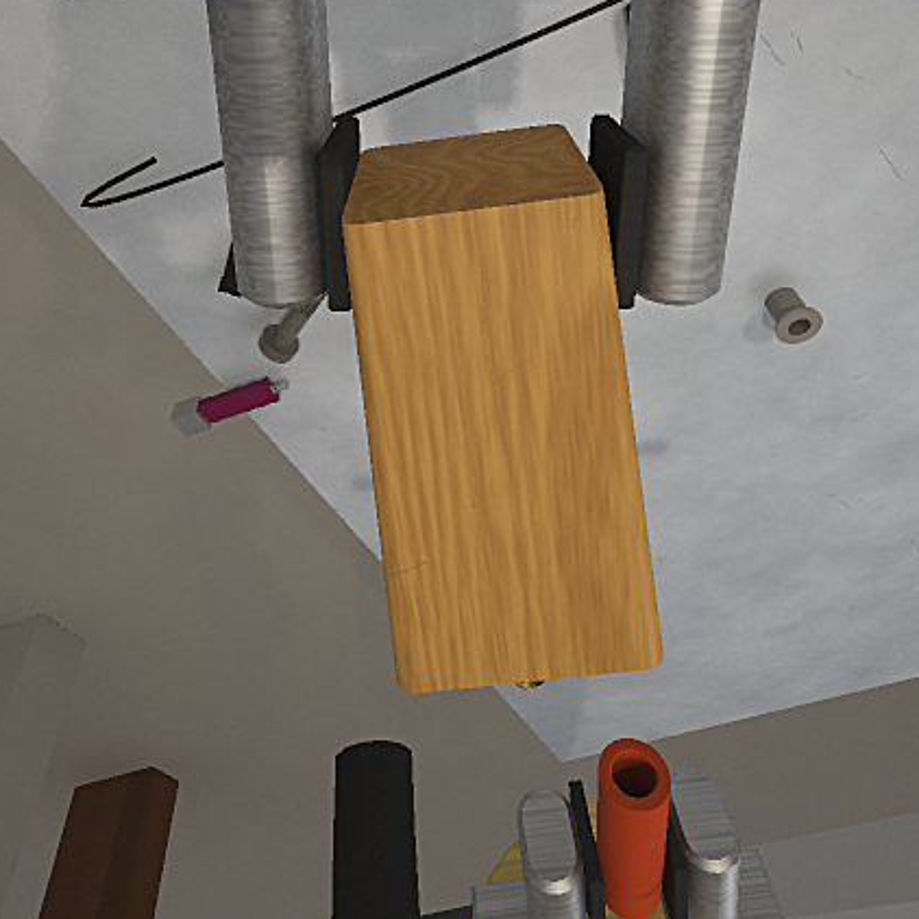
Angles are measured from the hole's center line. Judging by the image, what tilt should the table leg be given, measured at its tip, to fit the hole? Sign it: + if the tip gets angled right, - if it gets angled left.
-4°
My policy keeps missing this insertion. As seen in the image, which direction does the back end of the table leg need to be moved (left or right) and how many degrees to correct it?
Right, 4 degrees
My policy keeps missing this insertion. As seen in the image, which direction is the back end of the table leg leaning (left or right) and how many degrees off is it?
Left, 4 degrees
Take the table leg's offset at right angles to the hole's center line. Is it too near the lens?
Yes
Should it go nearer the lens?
No
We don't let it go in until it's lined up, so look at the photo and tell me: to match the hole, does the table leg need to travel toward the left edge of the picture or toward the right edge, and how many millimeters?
Toward the right edge, 16.4 mm
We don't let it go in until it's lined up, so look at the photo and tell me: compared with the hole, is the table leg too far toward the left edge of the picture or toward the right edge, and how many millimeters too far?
Toward the left edge, 16.4 mm
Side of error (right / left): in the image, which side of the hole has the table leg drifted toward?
Left
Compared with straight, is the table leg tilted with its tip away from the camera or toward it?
It's tilted with its tip away from the camera.
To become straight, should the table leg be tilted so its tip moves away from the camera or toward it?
It should be tilted so its tip moves toward the camera.
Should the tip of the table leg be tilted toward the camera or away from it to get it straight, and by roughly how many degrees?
Toward the camera, 2°
